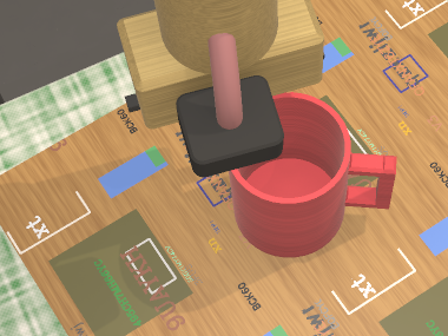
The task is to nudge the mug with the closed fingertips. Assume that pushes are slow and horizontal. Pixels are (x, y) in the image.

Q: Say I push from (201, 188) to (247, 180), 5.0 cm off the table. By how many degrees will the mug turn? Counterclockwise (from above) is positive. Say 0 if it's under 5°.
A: 0
